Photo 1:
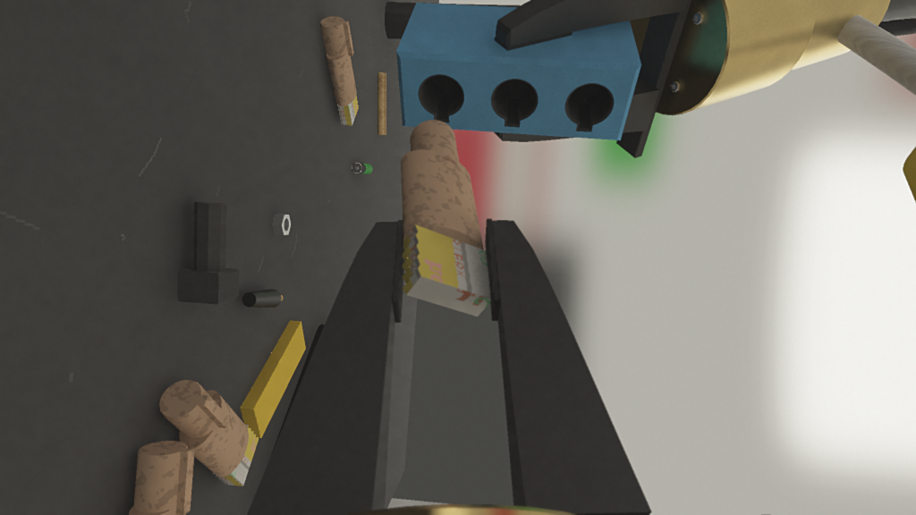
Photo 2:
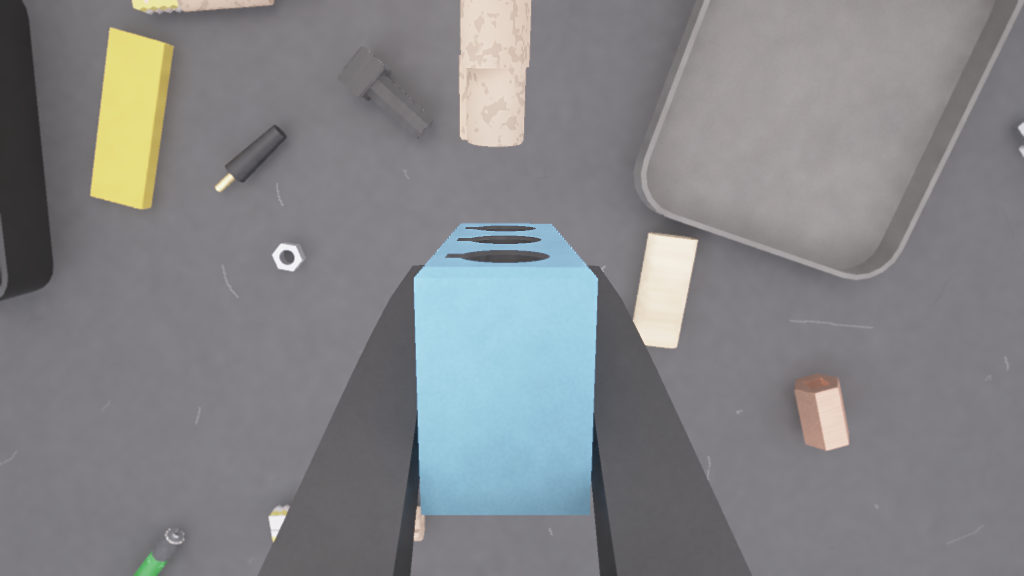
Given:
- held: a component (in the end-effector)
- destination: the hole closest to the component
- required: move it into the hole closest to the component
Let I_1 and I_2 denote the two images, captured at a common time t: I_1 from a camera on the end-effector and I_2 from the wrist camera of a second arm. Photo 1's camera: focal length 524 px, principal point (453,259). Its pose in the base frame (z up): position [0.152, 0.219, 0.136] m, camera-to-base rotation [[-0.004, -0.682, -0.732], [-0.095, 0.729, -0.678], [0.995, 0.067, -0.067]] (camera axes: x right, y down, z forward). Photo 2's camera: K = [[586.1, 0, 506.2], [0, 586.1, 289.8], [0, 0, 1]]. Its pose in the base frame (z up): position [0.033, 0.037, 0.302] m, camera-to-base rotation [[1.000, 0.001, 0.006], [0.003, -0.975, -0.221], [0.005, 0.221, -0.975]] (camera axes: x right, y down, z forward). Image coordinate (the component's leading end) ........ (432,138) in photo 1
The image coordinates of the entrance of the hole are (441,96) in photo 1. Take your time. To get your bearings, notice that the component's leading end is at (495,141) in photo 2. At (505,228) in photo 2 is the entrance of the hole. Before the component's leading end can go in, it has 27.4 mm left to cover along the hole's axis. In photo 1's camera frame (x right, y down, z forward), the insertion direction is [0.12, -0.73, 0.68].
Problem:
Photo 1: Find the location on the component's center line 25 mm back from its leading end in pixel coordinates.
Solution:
(436,176)
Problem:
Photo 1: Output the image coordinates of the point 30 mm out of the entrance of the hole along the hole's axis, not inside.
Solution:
(431,135)
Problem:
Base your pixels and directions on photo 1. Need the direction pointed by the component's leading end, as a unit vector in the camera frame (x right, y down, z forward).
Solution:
[-0.09, -0.72, 0.69]
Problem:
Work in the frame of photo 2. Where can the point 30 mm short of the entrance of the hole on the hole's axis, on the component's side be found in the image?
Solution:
(505,133)
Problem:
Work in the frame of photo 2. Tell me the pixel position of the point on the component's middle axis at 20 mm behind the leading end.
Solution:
(495,74)
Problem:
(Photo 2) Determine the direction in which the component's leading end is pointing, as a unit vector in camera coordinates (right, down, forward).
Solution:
[-0.02, 0.92, 0.40]
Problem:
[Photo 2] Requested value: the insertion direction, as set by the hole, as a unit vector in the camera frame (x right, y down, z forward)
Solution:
[0.00, 0.98, 0.20]
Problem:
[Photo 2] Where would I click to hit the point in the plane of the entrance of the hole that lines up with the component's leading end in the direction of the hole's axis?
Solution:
(495,228)
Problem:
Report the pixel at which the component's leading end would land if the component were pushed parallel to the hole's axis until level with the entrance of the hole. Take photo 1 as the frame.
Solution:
(441,102)
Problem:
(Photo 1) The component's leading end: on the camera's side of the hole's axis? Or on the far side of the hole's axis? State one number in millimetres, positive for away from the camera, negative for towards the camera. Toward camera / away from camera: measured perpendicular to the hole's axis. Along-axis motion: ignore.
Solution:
3.1
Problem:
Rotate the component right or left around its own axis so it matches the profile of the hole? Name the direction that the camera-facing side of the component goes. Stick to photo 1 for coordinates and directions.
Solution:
left
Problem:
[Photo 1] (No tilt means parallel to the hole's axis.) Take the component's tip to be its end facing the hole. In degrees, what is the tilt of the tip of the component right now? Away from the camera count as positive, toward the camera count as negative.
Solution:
+4°
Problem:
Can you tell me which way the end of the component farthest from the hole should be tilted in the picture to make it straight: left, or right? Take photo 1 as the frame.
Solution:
Left
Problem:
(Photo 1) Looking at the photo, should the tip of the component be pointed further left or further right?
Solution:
It should be pointed further right.
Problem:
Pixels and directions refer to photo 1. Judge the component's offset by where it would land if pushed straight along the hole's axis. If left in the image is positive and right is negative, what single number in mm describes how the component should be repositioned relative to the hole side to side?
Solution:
+0.8 mm
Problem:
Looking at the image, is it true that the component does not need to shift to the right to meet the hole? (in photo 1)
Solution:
Yes
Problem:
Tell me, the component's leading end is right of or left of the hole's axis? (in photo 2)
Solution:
left
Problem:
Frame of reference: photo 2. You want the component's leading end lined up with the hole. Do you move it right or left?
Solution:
right
